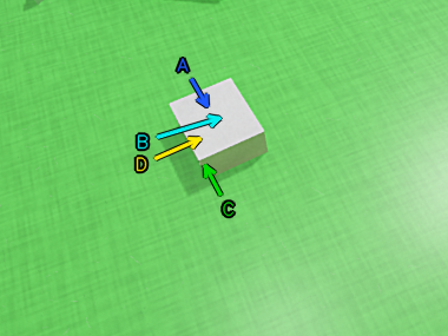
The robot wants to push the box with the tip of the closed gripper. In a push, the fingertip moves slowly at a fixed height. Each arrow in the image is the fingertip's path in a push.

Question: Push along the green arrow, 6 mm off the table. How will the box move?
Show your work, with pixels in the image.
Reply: The push goes from (220, 194) to (205, 166).
In the image, it goes mostly up.
The center of mass is at (219, 128). Projected to the push's height, it's at (221, 133).
The push's line passes left of the center of mass.
Pushing up, left of the center of mass, turns it clockwise.
Answer: It slides, and turns clockwise by about 10° (seen from above).
